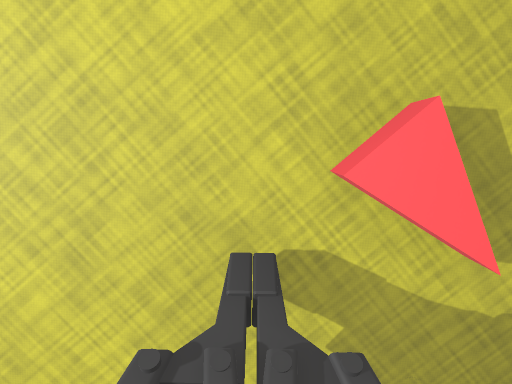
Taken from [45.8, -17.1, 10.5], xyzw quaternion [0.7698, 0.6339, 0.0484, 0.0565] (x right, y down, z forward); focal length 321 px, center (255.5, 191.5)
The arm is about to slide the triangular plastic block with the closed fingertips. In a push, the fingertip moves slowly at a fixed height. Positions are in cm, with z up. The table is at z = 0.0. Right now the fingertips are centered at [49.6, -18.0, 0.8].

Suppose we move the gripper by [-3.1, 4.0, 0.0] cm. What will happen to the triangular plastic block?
It slides, and turns clockwise by about 35° (seen from above).

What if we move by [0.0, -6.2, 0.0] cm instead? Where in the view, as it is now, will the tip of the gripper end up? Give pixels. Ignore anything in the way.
[64, 305]

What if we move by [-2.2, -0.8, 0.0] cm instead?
[213, 209]
